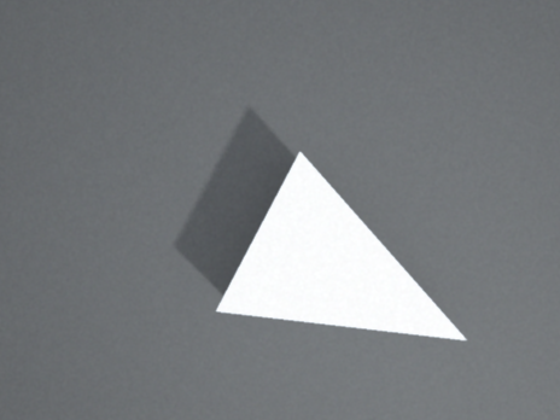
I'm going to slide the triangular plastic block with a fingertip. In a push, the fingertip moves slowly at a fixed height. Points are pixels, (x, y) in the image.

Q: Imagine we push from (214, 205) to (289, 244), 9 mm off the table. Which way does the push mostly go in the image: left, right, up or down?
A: right

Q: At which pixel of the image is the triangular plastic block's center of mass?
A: (325, 264)

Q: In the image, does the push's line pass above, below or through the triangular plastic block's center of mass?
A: Through it

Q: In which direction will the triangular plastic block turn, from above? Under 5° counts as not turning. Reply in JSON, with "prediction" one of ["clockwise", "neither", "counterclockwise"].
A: {"prediction": "neither"}
